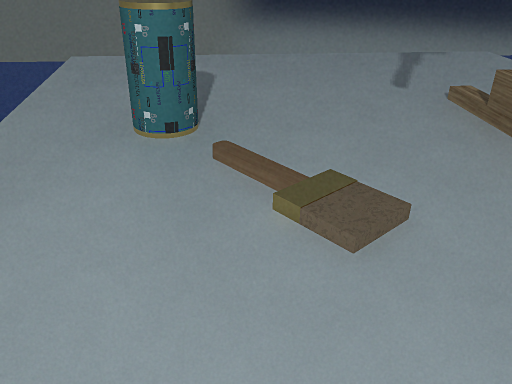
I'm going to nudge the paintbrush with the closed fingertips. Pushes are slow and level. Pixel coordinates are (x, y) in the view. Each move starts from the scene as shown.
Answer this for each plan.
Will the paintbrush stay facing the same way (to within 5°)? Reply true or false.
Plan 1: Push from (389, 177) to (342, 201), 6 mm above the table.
false
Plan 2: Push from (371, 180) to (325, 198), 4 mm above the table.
false
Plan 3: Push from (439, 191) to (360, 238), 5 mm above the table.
false
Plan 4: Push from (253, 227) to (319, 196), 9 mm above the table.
false
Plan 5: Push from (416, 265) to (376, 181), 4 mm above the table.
false
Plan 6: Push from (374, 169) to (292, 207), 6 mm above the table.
false
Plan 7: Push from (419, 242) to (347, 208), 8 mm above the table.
true
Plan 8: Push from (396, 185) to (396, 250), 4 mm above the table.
false
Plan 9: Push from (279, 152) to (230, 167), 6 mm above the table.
false
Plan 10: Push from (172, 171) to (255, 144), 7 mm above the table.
false
